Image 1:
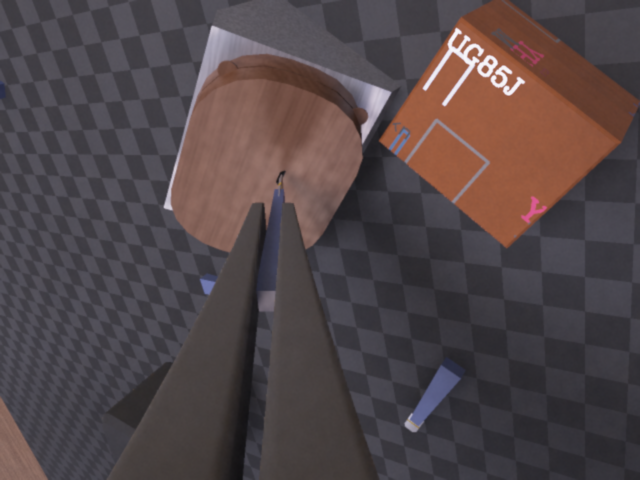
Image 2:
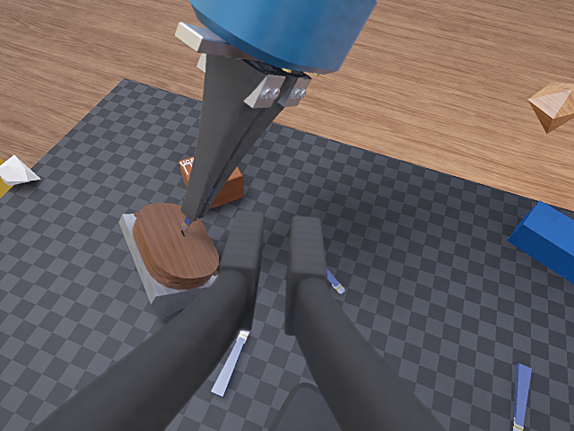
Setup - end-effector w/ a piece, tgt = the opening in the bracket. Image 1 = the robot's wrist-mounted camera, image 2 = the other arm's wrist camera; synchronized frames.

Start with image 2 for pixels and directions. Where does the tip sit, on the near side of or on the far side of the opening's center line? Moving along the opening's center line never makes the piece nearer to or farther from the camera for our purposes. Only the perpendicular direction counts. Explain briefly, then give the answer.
Image 2: tip at (183, 229), opening at (182, 233)
Image 1: tip at (281, 179), opening at (280, 177)
Let g be the gap along the axis, d the offset away from image 2's camera, and s the offset to the right in image 2
s ≈ -0.9 mm
In image 2 it looks 2.4 mm out along the axis: 0.75 g + 0.66 d = 2.4
In image 1 it looks 0.4 mm out along the axis: 0.66 g - 0.42 d + 0.62 s = 0.4
Solving: g = 2.2 mm, d = 1.2 mm
Answer: far side
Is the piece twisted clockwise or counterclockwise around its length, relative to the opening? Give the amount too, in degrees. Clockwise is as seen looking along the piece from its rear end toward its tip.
counterclockwise, 24 degrees
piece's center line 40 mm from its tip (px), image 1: (267, 299)
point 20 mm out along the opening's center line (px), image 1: (273, 230)
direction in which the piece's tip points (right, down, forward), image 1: [0.03, -0.73, 0.68]
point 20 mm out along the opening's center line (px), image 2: (194, 212)
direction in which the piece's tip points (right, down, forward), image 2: [-0.51, 0.70, 0.51]
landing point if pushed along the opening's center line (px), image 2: (182, 231)
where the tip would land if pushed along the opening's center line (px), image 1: (282, 173)
